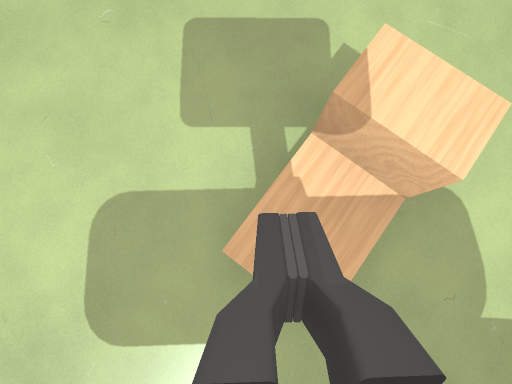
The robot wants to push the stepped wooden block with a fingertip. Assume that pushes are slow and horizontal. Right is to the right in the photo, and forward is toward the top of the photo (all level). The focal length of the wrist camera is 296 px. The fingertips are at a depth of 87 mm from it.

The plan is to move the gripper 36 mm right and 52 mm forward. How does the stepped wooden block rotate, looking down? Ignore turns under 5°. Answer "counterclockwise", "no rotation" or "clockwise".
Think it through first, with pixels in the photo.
The push goes from [285, 237] to [393, 76].
In the photo, it goes mostly up.
The center of mass is at [362, 161]. Projected to the push's height, it's at [383, 145].
The push's line passes left of the center of mass.
Pushing up, left of the center of mass, turns it clockwise.
Answer: clockwise
